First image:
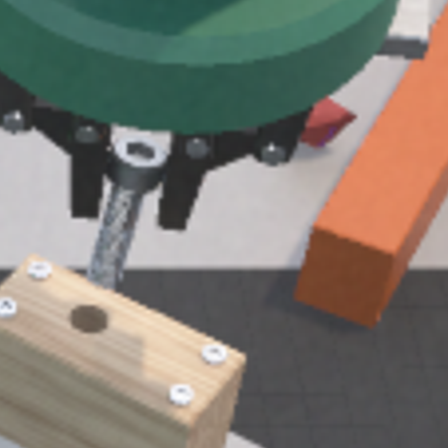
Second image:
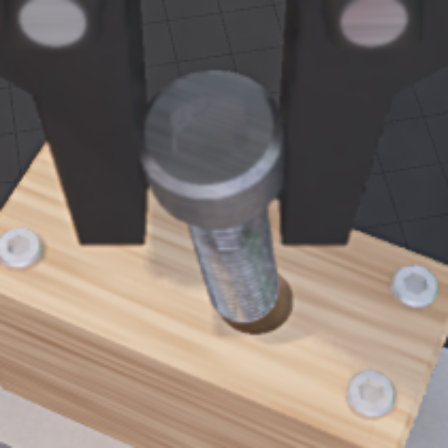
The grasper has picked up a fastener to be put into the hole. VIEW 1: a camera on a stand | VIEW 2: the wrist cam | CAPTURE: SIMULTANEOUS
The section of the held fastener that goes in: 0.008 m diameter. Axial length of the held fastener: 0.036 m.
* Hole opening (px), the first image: (89, 319)
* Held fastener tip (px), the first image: (102, 278)
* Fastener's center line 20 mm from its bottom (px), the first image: (123, 209)
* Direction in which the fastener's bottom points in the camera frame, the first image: [-0.10, 0.69, 0.71]
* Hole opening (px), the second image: (254, 299)
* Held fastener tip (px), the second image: (243, 290)
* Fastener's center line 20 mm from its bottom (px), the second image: (226, 211)
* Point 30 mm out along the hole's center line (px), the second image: (263, 157)
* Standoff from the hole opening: 9.7 mm
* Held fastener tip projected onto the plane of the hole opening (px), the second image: (242, 329)
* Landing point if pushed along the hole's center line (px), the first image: (97, 307)
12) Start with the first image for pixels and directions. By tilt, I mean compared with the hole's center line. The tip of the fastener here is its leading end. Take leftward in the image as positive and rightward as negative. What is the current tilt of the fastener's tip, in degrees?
6°
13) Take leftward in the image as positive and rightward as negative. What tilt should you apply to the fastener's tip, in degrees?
-6°
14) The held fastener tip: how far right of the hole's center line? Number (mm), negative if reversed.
+1.6
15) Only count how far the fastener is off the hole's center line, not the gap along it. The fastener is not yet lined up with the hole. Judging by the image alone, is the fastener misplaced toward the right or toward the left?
Toward the right
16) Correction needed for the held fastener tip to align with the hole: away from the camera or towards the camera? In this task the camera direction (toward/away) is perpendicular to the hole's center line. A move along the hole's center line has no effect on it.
Towards
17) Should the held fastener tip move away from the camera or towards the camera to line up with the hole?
Towards
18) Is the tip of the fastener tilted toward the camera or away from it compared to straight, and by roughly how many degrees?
Toward the camera, 6°
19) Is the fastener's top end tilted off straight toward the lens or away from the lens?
Away from the lens, 6 degrees.
